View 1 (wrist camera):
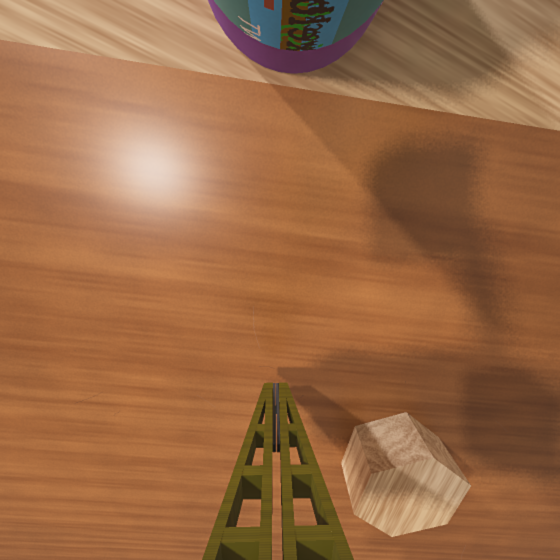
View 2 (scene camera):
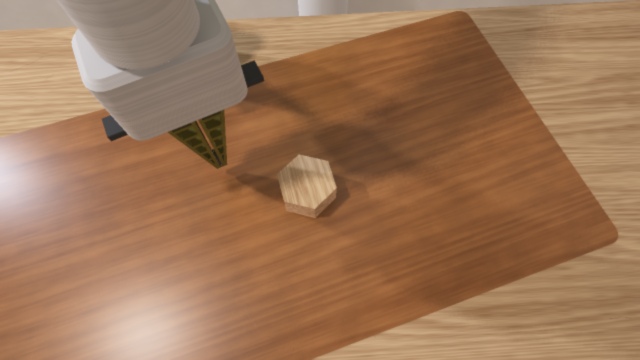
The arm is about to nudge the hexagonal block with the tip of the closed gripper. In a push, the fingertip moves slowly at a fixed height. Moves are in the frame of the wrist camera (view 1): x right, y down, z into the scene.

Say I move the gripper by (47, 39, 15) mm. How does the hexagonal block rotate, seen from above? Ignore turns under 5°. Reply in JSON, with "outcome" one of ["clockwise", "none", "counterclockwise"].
{"outcome": "none"}

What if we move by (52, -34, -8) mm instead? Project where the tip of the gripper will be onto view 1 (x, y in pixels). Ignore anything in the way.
(403, 311)

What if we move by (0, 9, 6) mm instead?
(277, 399)

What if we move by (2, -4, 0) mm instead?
(281, 378)

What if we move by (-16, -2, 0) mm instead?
(238, 381)
